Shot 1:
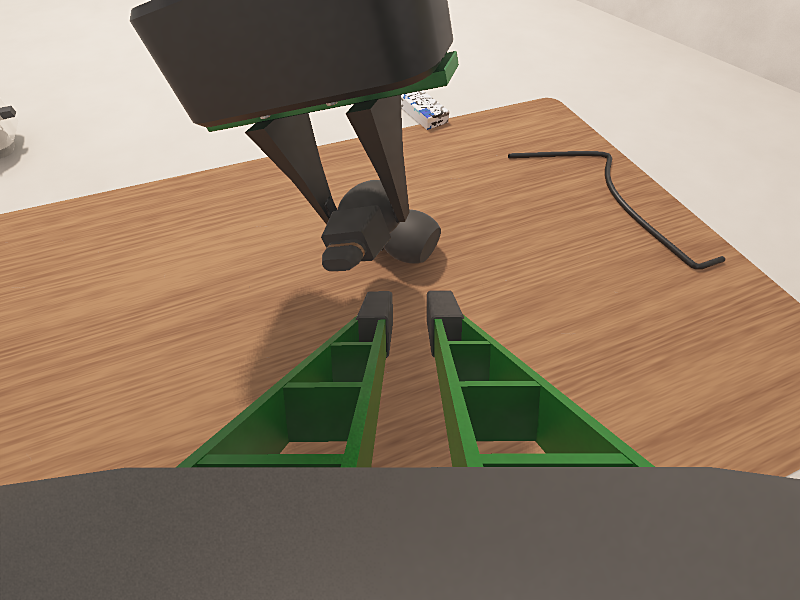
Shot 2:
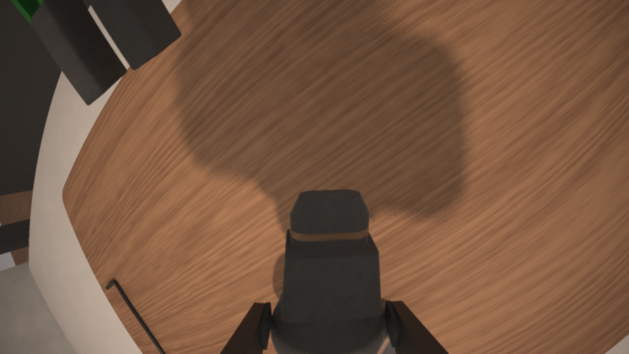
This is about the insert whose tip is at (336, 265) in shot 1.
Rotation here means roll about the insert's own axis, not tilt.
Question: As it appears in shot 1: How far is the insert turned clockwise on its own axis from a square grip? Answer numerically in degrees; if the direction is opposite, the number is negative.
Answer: -3
